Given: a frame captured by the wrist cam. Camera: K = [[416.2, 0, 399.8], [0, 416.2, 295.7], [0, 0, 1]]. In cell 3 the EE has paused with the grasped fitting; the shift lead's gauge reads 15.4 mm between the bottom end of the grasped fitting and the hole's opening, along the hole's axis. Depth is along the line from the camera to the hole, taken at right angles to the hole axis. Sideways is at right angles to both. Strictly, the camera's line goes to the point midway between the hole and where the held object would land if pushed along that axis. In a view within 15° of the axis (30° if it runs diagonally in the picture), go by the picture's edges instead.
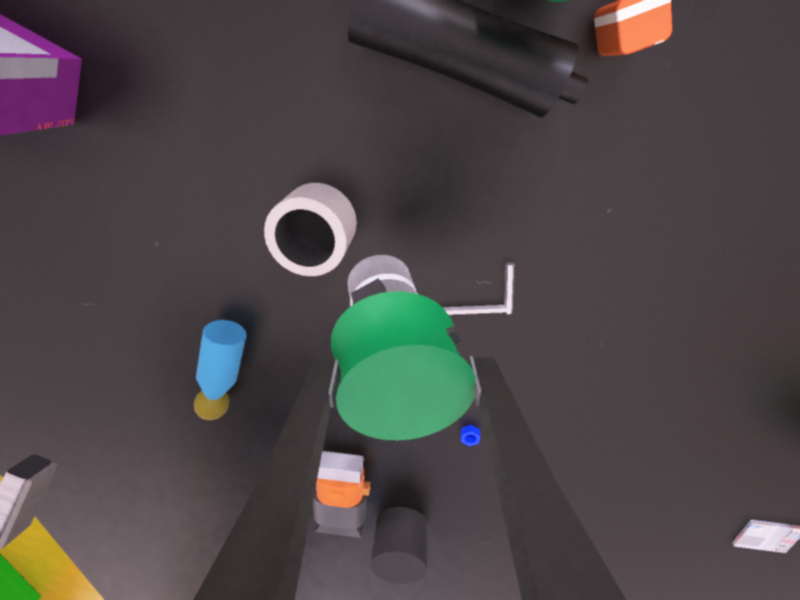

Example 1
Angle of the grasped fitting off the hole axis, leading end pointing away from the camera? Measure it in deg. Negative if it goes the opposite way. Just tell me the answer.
-2
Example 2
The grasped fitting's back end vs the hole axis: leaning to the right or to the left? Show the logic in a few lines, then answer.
Leading end at (378, 279)
50 mm back along its center line: (407, 390)
If it were straight, that would be at (353, 367)
The difference has a component of 60.6 px to the right
At about 3.71 px/mm, that's 60.6 / 3.71 = 16.3 mm
Its back end leans asin(16.3 / 50) = 19° that way, so its leading end points to the left
=> right
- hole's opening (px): (304, 239)
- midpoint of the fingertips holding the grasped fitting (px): (404, 363)
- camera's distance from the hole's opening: 16.7 cm
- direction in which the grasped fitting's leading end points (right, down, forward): [-0.19, -0.63, 0.75]
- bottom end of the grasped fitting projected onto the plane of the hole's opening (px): (383, 262)
